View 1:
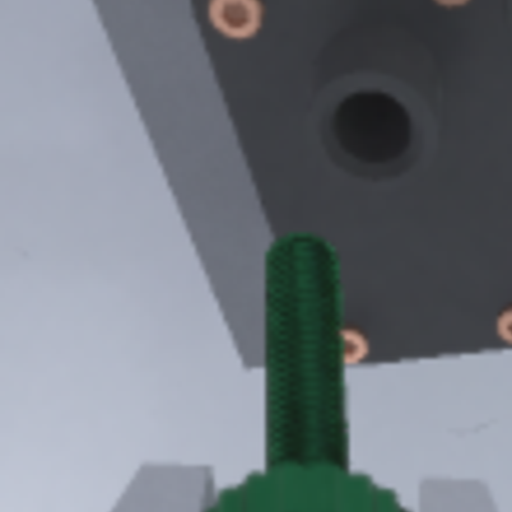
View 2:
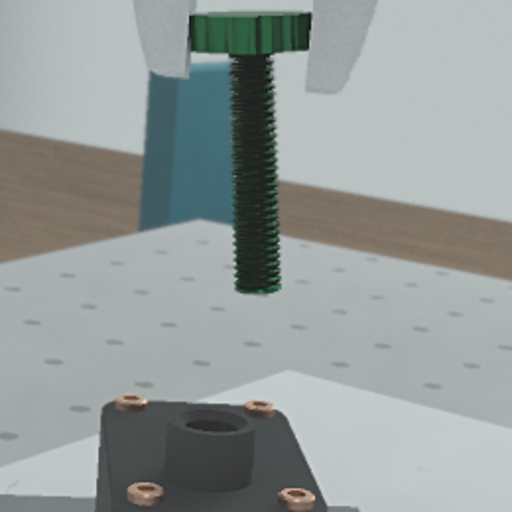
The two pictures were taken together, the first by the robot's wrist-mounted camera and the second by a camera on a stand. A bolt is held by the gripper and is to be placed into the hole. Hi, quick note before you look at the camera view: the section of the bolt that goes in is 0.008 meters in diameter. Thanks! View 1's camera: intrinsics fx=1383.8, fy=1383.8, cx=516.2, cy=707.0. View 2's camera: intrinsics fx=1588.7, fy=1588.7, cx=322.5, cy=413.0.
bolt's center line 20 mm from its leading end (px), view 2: x=254, y=166
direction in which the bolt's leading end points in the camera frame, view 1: [-0.10, -0.82, 0.56]
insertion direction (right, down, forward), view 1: [0.01, -0.82, 0.57]
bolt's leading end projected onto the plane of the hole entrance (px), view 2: x=245, y=424
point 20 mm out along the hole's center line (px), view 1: x=358, y=245
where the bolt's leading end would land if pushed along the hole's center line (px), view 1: x=322, y=132

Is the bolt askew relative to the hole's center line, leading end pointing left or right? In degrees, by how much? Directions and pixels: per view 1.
7° left

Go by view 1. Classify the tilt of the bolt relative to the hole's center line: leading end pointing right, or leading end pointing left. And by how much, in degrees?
7° left
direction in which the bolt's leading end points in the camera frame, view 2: [0.02, 0.96, 0.29]
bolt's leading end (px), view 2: x=258, y=289
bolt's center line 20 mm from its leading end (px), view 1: x=305, y=395
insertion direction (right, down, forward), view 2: [-0.10, 0.95, 0.29]
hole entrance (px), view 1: x=372, y=134
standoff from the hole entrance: 23.1 mm
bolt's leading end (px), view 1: x=302, y=262
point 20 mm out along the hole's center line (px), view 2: x=221, y=304
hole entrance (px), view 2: x=212, y=420
